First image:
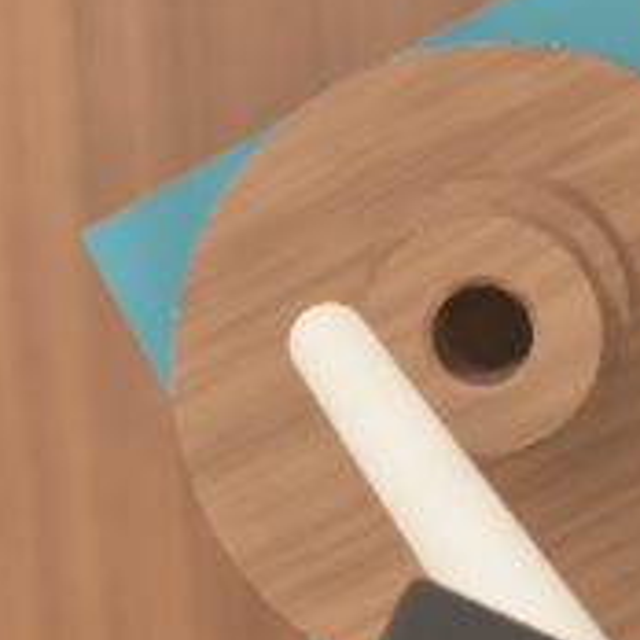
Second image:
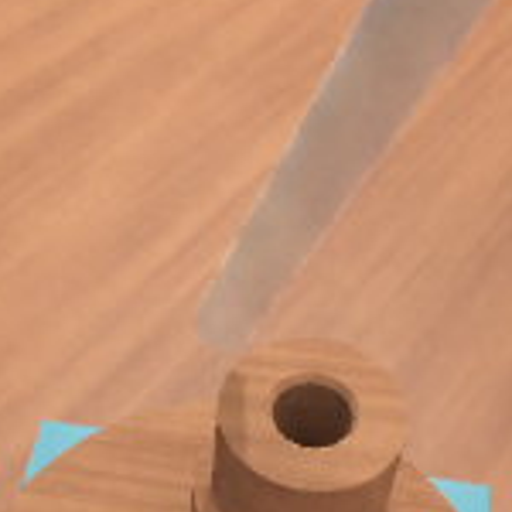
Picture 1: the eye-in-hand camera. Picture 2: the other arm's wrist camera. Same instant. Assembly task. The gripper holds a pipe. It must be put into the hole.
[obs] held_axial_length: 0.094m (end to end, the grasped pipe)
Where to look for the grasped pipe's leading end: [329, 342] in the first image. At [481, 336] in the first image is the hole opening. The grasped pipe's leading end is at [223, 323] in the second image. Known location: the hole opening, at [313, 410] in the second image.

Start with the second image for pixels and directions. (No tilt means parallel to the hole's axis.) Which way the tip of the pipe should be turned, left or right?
It should be turned to the right.
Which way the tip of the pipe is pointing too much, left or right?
It points too much to the left.
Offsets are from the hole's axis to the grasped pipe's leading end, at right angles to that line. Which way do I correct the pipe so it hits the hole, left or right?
right
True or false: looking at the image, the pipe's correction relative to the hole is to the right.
True
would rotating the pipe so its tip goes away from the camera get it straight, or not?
no
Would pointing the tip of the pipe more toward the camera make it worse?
No
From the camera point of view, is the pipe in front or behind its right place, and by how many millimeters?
Behind, 5.8 mm
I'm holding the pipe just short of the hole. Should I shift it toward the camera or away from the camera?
I should shift it toward the camera.
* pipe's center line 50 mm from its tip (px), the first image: [506, 597]
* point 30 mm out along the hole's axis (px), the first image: [444, 391]
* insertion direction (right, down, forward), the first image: [0.09, -0.21, 0.97]
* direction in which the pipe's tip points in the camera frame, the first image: [-0.26, -0.37, 0.89]
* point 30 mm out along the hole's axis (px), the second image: [352, 188]
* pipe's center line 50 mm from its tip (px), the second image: [390, 59]
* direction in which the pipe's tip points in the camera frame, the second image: [-0.27, 0.35, 0.90]
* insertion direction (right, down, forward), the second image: [-0.10, 0.67, 0.74]
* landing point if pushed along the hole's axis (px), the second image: [221, 353]
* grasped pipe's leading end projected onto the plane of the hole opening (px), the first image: [337, 335]
